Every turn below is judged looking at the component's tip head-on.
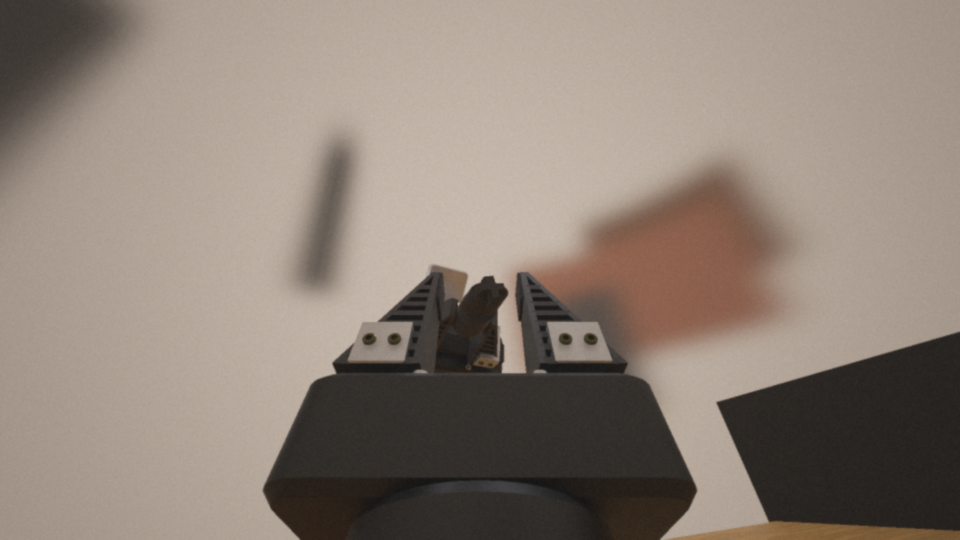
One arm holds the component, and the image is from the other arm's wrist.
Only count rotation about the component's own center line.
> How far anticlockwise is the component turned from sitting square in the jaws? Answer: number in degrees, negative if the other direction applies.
17

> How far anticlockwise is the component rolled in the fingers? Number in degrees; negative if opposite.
17
